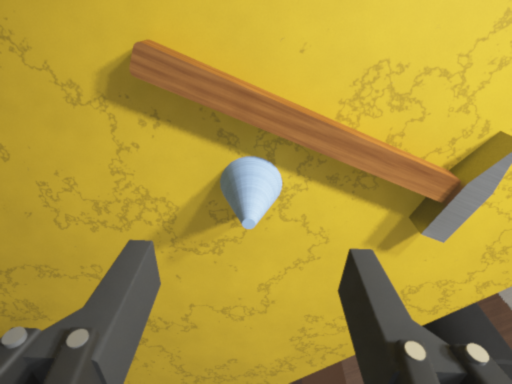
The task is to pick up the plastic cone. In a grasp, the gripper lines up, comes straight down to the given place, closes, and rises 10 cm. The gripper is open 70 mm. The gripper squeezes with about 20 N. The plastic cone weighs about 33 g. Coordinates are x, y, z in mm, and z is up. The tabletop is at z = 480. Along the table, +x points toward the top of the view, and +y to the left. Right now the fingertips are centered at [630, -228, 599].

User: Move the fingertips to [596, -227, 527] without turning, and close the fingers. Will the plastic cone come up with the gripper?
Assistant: Yes

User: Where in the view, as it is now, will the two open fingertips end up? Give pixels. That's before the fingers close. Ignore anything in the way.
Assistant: [198, 220] and [306, 225]

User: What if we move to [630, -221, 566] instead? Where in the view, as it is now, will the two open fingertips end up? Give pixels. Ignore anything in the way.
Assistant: [163, 211] and [310, 217]

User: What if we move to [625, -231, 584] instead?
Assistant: [176, 247] and [339, 253]

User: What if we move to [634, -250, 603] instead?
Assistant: [213, 264] and [407, 272]
